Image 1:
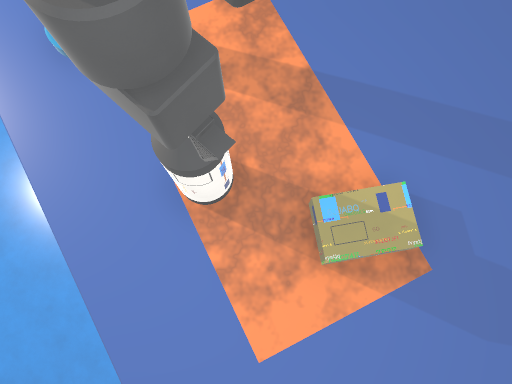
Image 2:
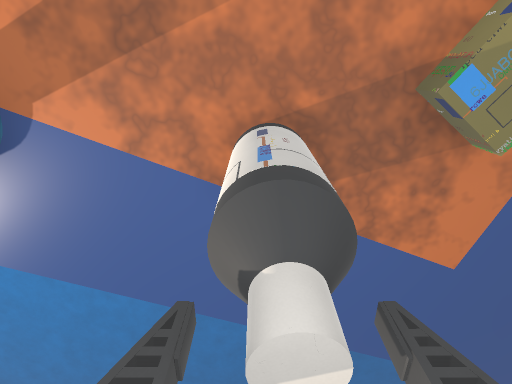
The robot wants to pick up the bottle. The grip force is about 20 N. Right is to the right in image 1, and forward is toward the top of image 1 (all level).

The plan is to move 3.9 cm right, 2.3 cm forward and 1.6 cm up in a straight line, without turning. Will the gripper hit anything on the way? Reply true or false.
false
